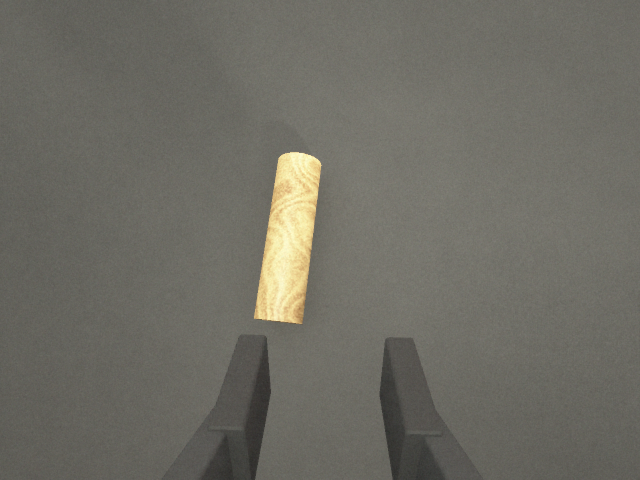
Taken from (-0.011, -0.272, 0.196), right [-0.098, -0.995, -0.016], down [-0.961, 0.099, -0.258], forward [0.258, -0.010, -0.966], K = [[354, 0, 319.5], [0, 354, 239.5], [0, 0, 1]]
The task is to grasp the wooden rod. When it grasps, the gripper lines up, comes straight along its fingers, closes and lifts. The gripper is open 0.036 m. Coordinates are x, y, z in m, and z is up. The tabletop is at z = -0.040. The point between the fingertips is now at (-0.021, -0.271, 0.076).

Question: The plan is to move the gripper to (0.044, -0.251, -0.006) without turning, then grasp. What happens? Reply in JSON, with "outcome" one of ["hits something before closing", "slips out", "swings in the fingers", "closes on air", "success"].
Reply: {"outcome": "slips out"}
